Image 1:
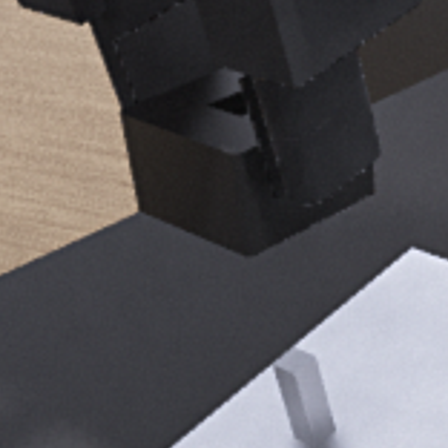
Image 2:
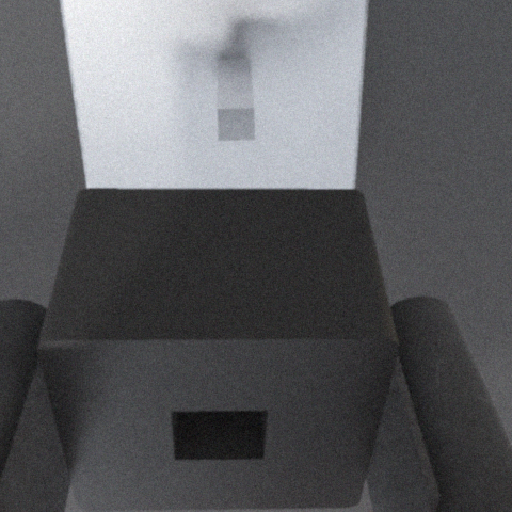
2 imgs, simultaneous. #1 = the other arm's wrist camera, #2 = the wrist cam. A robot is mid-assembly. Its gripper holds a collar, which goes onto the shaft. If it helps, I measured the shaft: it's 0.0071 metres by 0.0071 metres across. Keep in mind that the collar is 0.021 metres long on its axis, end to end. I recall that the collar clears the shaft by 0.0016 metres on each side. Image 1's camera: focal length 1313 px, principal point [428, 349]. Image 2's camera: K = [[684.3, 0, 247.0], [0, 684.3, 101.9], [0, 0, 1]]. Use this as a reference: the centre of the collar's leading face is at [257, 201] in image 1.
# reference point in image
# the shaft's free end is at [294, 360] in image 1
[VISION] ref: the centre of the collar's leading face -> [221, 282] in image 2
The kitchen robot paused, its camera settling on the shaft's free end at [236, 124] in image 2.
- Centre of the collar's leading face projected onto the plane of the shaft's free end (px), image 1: [303, 363]
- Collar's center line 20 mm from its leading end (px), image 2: [219, 424]

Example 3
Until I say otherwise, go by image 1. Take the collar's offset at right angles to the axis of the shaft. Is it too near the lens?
Yes

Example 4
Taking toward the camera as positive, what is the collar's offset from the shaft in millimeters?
2.3 mm
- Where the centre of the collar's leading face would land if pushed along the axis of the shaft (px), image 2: [221, 125]

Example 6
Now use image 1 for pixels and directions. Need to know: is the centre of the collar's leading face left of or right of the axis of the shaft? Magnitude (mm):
Right, 1.8 mm

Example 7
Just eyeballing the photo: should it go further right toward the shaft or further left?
It should go further left.
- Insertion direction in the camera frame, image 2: [-0.03, -0.46, 0.89]
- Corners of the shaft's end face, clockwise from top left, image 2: [217, 108], [254, 107], [254, 140], [218, 141]
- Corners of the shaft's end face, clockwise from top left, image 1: [272, 364], [293, 346], [315, 356], [294, 374]
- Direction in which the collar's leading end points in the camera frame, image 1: [0.06, 0.84, 0.54]

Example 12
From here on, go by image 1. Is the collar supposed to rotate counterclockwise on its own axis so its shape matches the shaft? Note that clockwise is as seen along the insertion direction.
Yes

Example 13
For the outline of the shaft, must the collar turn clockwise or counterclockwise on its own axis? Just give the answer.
Counterclockwise
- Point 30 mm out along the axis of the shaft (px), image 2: [239, 220]
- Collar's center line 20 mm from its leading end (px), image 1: [244, 109]

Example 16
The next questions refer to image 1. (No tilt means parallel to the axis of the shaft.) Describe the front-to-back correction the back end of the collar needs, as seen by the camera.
Leaning toward the camera

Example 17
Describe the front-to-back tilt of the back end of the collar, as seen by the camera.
Leaning away from the camera

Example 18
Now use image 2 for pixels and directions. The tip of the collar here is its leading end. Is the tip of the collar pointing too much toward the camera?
Yes

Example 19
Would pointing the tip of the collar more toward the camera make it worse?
Yes
